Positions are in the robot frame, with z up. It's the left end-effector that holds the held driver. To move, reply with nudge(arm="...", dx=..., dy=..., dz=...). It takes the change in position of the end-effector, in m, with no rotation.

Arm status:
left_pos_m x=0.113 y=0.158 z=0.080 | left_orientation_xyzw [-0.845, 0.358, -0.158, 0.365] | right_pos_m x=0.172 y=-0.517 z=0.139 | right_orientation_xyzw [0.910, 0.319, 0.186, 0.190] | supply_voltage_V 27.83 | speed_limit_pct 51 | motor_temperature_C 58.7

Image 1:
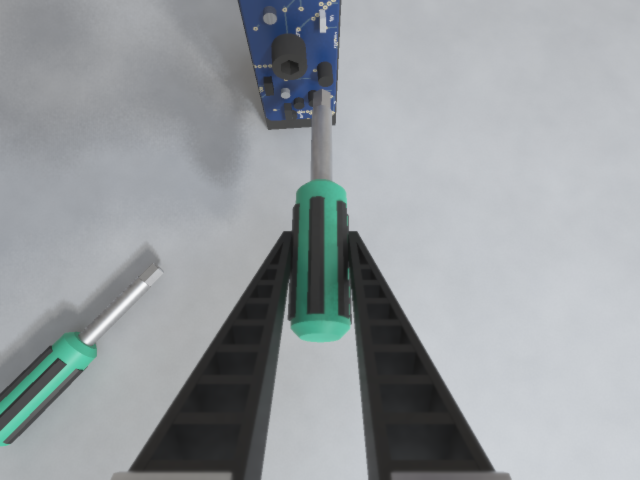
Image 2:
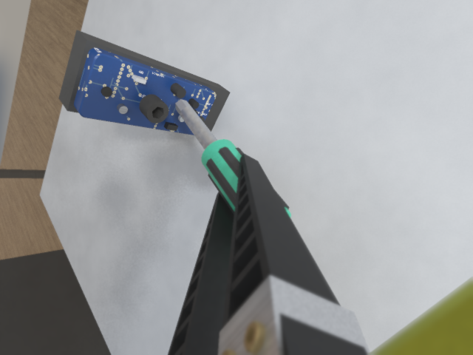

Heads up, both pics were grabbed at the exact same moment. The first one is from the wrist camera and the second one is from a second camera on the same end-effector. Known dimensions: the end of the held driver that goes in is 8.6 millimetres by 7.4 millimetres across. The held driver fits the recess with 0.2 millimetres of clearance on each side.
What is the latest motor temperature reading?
58.7 C
